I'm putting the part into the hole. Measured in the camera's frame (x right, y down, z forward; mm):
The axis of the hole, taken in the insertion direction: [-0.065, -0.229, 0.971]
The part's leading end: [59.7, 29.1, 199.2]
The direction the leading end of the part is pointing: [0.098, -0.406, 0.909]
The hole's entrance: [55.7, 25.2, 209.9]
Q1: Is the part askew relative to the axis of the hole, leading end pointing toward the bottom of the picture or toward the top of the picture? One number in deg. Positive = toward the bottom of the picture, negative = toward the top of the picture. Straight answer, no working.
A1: -10.7
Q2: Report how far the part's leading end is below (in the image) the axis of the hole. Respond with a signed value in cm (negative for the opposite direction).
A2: 0.13
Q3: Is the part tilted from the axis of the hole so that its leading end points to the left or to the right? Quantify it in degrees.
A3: Right, 9.3 deg
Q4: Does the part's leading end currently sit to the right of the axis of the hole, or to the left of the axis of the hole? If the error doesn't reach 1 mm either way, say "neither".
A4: Right
